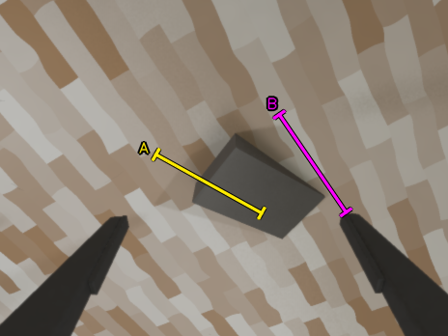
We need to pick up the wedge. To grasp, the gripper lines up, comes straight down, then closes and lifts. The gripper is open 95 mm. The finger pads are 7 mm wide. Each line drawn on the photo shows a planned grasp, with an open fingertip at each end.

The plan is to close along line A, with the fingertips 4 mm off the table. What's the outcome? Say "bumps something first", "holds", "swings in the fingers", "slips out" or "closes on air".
bumps something first
